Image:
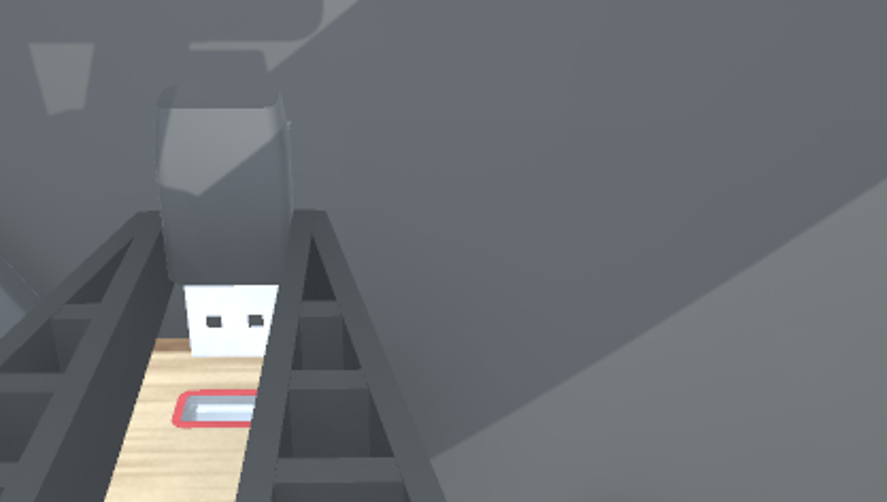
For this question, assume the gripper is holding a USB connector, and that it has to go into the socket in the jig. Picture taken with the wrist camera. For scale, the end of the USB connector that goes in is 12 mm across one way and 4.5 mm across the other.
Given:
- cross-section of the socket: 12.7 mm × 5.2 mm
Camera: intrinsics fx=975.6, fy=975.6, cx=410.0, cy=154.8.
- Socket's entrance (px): [231, 408]
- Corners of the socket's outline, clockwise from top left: [187, 395], [281, 394], [278, 420], [180, 421]
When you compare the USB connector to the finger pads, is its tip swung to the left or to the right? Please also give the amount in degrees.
0.1° left
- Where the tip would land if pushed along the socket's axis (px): [244, 393]
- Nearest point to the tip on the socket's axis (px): [227, 361]
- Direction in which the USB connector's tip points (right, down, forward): [-0.01, 0.90, 0.43]
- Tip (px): [240, 347]
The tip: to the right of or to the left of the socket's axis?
Right
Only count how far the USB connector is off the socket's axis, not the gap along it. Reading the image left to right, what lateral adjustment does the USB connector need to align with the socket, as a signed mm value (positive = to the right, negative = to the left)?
-1.8 mm
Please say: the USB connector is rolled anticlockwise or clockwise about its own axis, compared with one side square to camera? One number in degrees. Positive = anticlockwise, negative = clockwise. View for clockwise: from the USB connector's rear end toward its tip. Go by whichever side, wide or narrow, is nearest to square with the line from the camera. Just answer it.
-10.6
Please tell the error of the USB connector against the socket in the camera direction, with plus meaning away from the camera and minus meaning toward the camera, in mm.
+2.7 mm
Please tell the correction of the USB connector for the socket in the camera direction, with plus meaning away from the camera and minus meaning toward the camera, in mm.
-2.7 mm
